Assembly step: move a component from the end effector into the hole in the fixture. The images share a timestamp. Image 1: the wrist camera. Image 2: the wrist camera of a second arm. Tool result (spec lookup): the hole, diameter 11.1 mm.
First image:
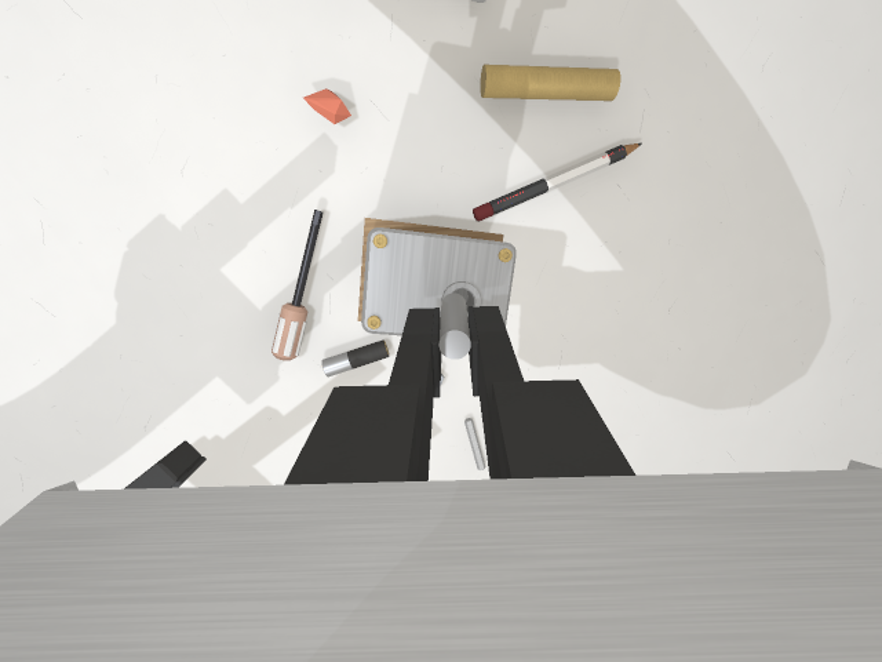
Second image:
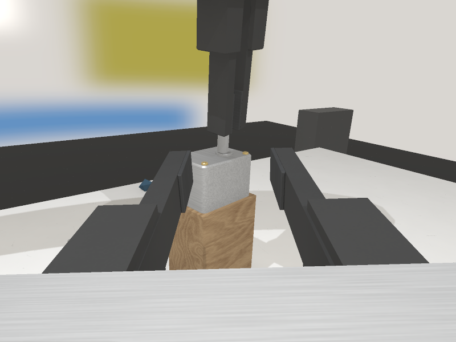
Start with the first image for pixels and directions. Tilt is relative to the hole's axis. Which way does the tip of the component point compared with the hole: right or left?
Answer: Right
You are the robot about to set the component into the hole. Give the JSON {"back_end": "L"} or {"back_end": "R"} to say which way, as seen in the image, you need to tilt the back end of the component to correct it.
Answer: {"back_end": "R"}
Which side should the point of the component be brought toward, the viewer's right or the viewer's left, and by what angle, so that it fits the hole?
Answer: The viewer's left, 7°
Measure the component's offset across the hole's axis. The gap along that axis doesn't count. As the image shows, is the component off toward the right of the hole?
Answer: No
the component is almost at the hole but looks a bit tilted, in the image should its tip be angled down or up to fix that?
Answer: its tip should be angled down.
